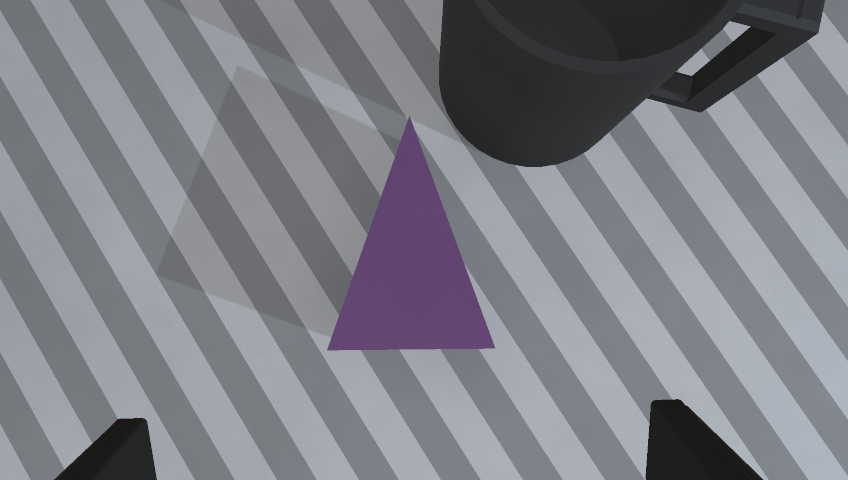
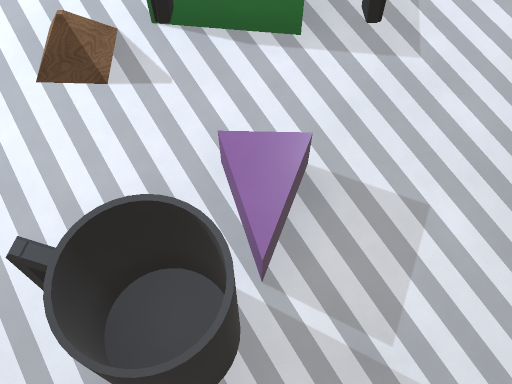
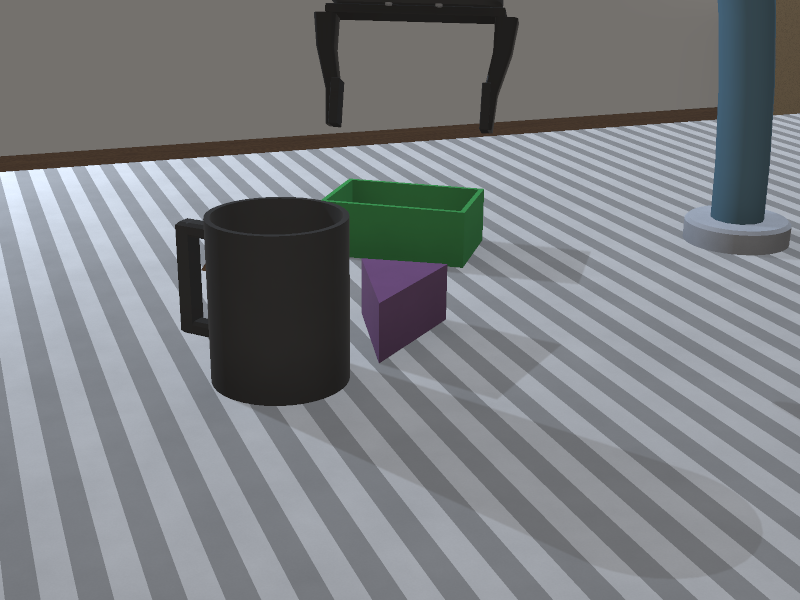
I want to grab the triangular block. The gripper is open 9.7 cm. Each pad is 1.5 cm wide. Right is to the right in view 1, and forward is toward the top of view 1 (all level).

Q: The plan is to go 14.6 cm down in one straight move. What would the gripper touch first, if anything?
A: The table
